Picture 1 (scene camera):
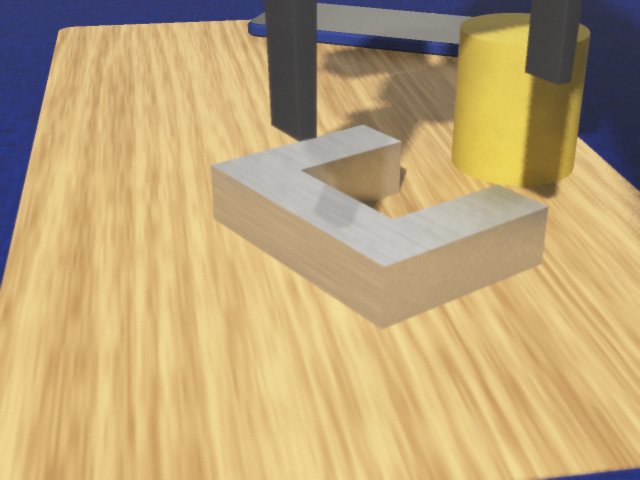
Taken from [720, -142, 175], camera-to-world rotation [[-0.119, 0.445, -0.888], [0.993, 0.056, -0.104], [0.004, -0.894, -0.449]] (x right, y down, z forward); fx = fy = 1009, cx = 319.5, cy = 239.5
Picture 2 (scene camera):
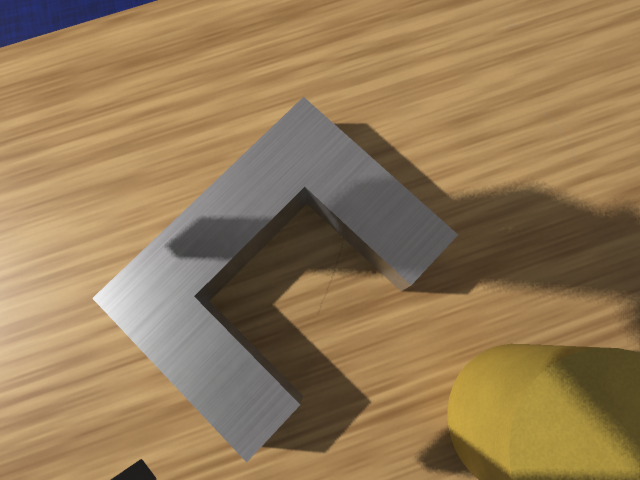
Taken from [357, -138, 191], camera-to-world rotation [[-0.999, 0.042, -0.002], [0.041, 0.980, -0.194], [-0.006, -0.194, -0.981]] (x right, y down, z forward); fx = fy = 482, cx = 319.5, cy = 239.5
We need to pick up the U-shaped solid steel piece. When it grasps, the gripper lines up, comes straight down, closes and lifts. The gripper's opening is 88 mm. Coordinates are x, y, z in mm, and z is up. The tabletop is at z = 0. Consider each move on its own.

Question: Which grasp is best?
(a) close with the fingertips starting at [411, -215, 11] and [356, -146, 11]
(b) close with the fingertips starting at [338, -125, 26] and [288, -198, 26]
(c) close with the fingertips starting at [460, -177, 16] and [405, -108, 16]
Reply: (a)

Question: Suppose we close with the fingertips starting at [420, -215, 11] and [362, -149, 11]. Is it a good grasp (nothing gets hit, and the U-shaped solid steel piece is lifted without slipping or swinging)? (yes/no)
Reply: yes
